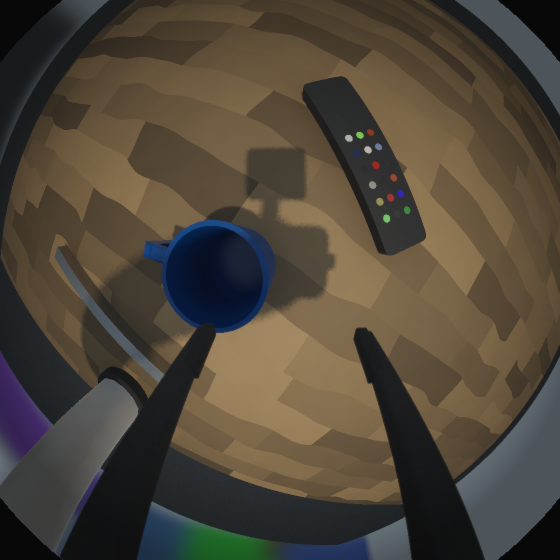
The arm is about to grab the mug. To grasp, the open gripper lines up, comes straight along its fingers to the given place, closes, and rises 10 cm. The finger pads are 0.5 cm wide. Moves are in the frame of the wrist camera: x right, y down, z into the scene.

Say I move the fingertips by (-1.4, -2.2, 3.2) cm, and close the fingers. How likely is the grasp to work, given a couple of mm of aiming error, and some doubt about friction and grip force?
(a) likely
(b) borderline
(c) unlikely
b

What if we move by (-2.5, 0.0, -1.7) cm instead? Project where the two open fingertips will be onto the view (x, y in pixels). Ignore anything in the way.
(151, 334) and (306, 346)

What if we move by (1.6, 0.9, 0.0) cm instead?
(249, 349) and (383, 349)

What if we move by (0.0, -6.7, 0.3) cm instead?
(219, 191) and (350, 194)

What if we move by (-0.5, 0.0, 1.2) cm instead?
(213, 324) and (338, 328)

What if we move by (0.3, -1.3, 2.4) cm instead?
(231, 297) and (345, 300)

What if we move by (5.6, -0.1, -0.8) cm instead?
(339, 332) and (453, 326)

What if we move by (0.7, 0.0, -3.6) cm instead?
(205, 355) and (406, 356)

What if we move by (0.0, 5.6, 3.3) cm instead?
(234, 397) and (331, 400)
